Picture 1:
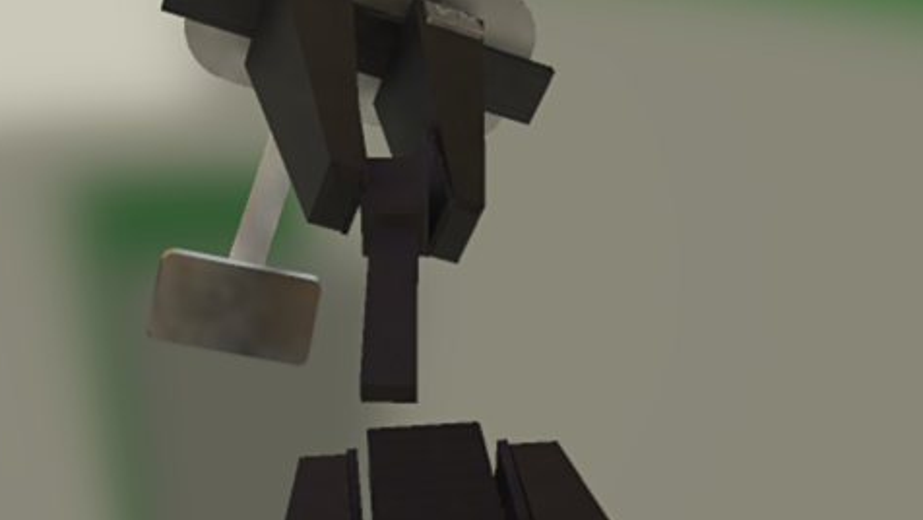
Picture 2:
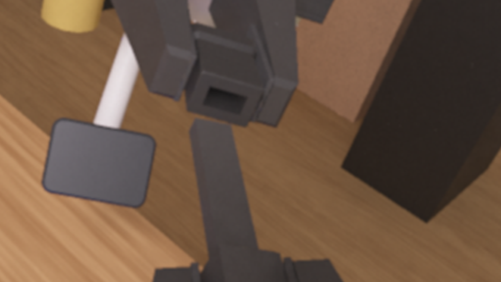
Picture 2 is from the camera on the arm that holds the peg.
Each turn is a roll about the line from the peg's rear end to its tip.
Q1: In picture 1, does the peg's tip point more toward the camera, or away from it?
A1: toward
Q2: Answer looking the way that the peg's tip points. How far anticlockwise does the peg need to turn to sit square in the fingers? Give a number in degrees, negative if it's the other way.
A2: 22.2
